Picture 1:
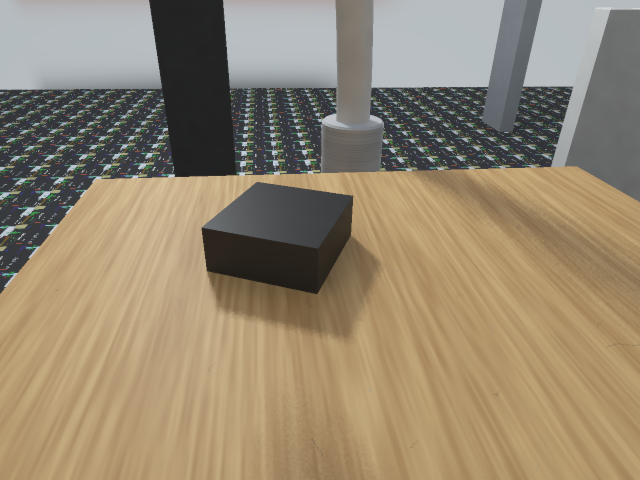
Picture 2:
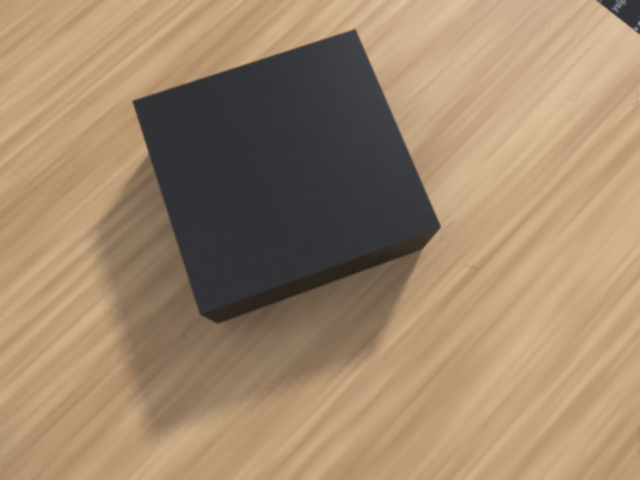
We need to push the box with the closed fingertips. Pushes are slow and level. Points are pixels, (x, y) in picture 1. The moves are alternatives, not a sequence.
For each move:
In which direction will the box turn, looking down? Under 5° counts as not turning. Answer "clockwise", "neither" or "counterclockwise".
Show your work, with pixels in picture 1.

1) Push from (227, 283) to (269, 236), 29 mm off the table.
Center of mass: (283, 231)
Looking along the push, its line passes 1 mm right of the center of mass.
That leaves almost no lever to turn it.
Answer: neither

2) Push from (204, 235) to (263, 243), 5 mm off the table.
Center of mass: (283, 231)
The line of the push goes through the center of mass.
That leaves almost no lever to turn it.
Answer: neither

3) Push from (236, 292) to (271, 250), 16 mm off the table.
Center of mass: (283, 231)
Looking along the push, its line passes 2 mm right of the center of mass.
That leaves almost no lever to turn it.
Answer: neither
